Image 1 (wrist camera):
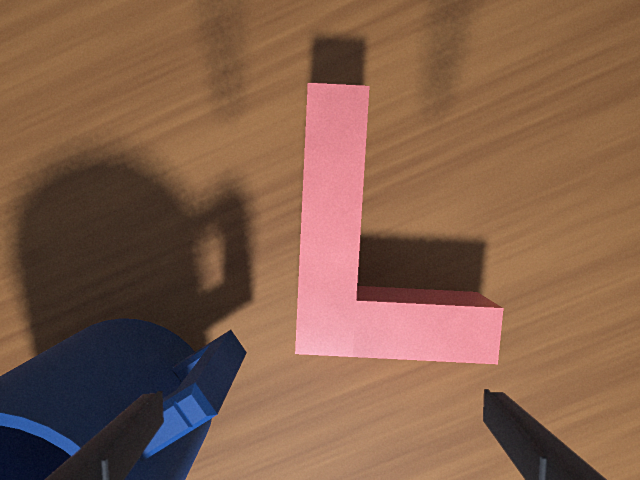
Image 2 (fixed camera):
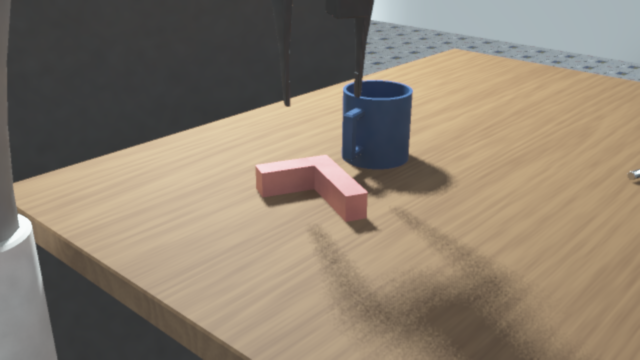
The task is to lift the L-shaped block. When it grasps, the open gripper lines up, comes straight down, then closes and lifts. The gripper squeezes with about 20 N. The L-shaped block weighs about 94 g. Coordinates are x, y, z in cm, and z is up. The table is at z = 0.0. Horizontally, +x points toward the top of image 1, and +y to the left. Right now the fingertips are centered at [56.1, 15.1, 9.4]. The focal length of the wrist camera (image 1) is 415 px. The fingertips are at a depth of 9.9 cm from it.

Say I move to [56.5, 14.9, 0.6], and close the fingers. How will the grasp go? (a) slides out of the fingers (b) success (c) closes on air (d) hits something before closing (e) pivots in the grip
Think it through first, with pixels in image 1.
Open fingertips: [241, 298] and [411, 297]
Their height above the table: 0.6 cm
Way in: a finger hits the L-shaped block at [423, 303].
Answer: d

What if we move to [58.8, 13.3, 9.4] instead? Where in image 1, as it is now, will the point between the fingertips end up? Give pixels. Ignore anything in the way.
[399, 293]

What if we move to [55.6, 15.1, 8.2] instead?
[322, 401]
